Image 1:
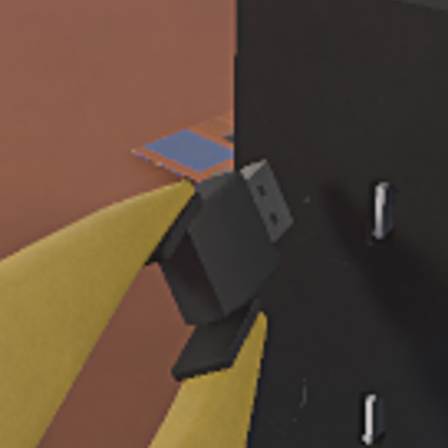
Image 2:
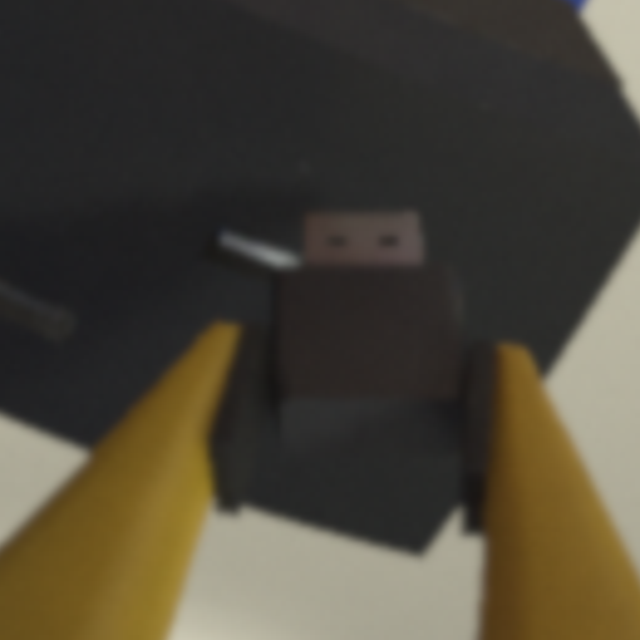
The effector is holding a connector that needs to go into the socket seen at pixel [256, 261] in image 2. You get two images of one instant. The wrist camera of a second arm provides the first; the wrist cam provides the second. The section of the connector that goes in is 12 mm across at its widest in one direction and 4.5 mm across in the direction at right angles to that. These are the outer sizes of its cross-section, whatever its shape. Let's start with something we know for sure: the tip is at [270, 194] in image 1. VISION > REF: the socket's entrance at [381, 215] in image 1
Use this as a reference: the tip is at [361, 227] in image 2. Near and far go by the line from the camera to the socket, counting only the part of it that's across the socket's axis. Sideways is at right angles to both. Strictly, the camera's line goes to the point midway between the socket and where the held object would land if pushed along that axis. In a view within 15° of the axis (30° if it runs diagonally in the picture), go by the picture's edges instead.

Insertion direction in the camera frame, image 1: [0.52, -0.34, 0.78]
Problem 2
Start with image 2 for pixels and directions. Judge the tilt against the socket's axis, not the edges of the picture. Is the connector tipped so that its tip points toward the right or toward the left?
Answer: Its tip points toward the right.
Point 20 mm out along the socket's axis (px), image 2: [258, 351]
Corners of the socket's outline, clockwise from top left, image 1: [370, 179], [396, 186], [392, 251], [366, 244]
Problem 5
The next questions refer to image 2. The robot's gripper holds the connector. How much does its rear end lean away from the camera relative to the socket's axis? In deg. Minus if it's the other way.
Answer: 6.1
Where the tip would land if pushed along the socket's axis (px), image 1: [304, 168]
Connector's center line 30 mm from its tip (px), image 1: [195, 269]
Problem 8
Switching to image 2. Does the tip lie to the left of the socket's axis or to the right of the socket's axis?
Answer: Right
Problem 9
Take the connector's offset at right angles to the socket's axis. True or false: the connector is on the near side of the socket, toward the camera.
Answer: True
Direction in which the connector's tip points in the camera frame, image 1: [0.41, -0.36, 0.83]
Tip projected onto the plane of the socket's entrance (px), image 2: [353, 178]
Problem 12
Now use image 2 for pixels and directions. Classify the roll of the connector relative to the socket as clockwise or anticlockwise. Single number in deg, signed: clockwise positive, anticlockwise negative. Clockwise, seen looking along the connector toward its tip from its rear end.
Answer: -26.5
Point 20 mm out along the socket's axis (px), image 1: [326, 262]
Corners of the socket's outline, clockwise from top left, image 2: [215, 225], [315, 264], [296, 294], [197, 256]
